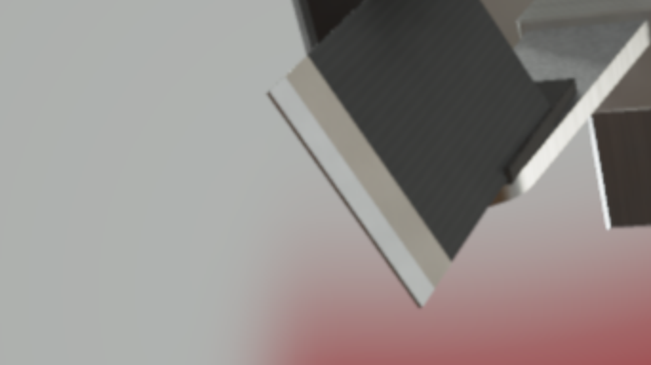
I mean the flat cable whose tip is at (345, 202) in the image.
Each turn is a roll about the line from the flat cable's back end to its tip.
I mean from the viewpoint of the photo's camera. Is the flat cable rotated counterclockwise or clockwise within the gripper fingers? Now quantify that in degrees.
counterclockwise, 23°
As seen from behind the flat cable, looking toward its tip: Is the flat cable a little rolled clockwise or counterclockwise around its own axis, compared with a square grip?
clockwise
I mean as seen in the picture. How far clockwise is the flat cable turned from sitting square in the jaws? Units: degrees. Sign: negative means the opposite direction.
-23
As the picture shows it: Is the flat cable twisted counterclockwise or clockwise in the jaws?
counterclockwise
